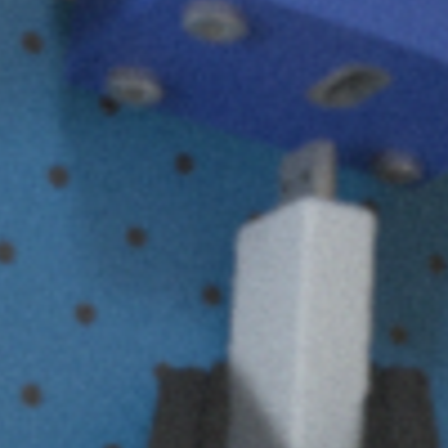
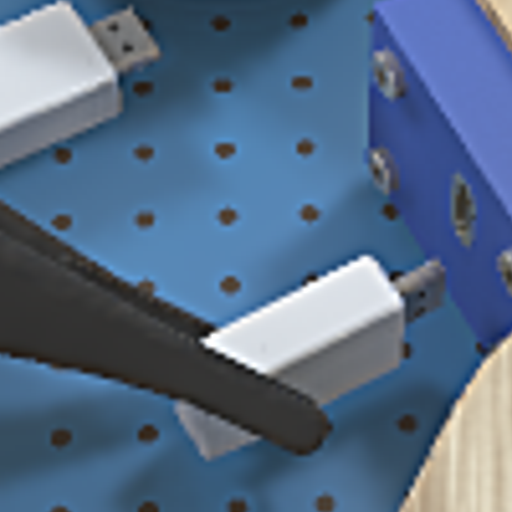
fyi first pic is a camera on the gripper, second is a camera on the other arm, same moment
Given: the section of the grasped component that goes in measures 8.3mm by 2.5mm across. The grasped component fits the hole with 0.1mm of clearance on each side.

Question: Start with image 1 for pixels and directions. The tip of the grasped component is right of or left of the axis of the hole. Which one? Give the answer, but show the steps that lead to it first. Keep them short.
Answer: Tip at (308, 151), hole at (348, 86)
Gap along the axis ≈ 3.0 mm
Pushed straight in, it lands at (312, 123)
Its miss has a component of 31.8 px left
Scale that way ≈ 10.48 px/mm
Offset = 31.8 / 10.48 = 3.0 mm
Answer: Left
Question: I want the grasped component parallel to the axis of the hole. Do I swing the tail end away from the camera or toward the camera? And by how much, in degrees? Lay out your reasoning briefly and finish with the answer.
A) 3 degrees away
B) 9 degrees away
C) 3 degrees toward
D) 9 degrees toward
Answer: If it were straight, the grasped component would be seen about 68° from end-on
It's seen about 71° from end-on
Its tail end leans 71 - 68 = 3° away from the camera, so its tip points toward the camera
Answer: C
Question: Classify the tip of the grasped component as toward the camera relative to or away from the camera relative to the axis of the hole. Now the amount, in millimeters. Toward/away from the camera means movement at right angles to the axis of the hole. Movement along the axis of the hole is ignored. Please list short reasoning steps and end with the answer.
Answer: Image 1: tip at (308, 151), hole at (348, 86)
Image 2: tip at (440, 282), hole at (462, 210)
Let g be the gap along the axis, d the offset away from image 1's camera, and s the offset to the right in image 1
s ≈ -3.0 mm
In image 1 it looks 6.7 mm out along the axis: 0.91 g + 0.41 d = 6.7
In image 2 it looks 6.4 mm across the axis (down is positive): 0.84 d + 0.55 s = 6.4
Solving: g = 3.0 mm, d = 9.6 mm
Answer: Away, 9.6 mm
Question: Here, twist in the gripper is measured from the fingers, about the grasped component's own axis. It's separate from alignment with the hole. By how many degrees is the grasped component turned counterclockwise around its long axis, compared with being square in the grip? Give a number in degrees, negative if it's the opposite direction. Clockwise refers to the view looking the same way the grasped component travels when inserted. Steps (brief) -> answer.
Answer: Across its tip, its midline runs from (297, 149) to (319, 154)
Square in the fingers, that would run from (296, 151) to (321, 152)
So it's rolled about 30° clockwise
Answer: -30
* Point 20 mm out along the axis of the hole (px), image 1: (325, 291)
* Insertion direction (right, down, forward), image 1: [0.11, -0.93, 0.34]
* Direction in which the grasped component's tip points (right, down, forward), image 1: [0.05, -0.95, 0.30]
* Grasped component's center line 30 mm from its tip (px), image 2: (203, 403)
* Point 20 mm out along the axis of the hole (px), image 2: (295, 278)
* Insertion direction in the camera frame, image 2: [0.89, -0.38, 0.25]
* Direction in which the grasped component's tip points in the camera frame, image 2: [0.85, -0.44, 0.27]
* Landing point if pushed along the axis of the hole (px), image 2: (464, 272)
